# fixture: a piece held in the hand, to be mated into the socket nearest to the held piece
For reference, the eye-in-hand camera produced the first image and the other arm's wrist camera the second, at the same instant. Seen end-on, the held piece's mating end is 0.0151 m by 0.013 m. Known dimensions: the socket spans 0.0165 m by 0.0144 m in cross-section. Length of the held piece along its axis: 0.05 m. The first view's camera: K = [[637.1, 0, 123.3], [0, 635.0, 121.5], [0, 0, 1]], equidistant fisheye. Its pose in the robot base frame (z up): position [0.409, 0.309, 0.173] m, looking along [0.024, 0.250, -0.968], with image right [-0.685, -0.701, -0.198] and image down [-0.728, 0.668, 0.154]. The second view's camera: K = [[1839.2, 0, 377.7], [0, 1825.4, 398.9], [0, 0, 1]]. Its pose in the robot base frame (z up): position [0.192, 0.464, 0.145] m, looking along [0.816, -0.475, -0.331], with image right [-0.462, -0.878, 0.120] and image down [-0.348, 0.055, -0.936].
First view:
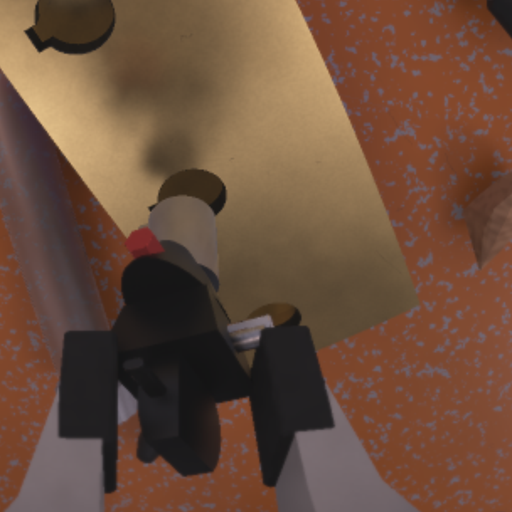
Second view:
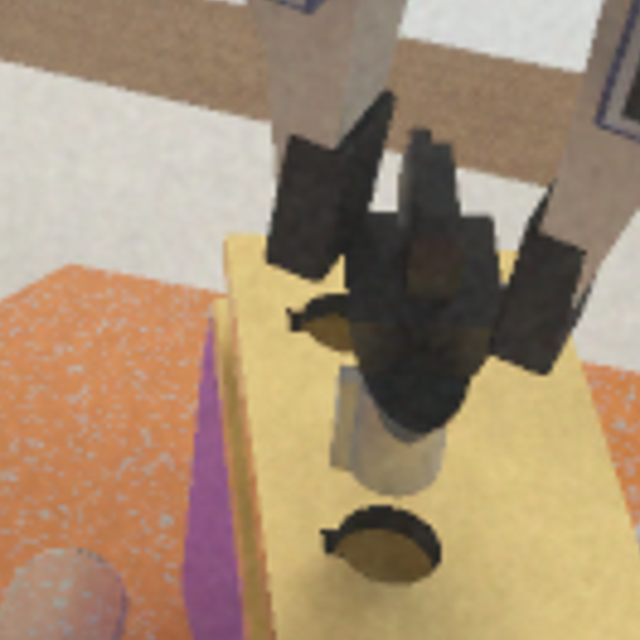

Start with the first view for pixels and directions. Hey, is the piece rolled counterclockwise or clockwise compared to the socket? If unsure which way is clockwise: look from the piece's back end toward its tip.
Clockwise

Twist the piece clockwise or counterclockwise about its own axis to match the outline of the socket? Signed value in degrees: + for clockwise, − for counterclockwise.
-4

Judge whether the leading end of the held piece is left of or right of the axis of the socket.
Left

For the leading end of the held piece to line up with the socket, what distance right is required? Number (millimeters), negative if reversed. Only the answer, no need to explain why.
3

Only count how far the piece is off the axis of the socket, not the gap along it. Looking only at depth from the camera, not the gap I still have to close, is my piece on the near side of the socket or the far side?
It's on the near side.

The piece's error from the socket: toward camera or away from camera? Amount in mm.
Toward camera, 4 mm.

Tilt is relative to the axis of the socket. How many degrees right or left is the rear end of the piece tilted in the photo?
5° left.

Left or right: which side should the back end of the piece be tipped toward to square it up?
Right

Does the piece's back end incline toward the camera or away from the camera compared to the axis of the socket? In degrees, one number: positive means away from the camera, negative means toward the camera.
5
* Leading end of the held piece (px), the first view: [181, 219]
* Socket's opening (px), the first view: [192, 197]
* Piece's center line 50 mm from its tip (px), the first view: [181, 457]
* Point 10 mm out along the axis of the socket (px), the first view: [196, 227]
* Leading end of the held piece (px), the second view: [393, 462]
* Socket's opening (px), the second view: [389, 544]
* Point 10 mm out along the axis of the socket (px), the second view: [404, 494]
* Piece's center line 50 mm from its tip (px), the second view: [435, 179]
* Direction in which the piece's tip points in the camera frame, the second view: [-0.09, 0.68, 0.72]
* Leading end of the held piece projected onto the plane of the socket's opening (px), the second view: [377, 520]
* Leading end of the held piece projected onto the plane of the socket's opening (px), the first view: [177, 185]
